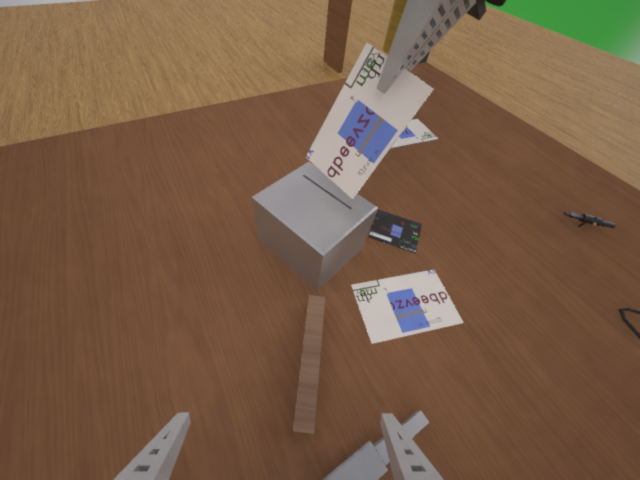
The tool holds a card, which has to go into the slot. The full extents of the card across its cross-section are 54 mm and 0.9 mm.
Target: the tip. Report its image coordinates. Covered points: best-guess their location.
(328, 177)

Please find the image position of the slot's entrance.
(326, 191)

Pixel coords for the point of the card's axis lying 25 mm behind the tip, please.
(345, 150)

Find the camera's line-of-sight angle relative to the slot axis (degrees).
47

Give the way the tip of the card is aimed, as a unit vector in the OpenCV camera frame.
[-0.46, 0.66, 0.59]

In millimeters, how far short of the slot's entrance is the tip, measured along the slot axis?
15.3 mm

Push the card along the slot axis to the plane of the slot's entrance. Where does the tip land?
(326, 191)

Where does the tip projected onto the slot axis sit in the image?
(328, 177)

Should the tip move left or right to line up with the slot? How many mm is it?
0.2 mm left

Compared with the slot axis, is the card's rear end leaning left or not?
No

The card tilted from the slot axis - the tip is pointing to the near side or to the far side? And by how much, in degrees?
17 degrees to the near side

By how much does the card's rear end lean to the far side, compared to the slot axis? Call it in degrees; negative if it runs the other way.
17

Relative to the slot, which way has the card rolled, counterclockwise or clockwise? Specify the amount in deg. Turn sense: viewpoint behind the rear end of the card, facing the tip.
0 degrees

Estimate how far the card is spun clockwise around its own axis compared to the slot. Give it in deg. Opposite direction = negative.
0

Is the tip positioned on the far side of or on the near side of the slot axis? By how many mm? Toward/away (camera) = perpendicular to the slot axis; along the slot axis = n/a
0.2 mm to the near side
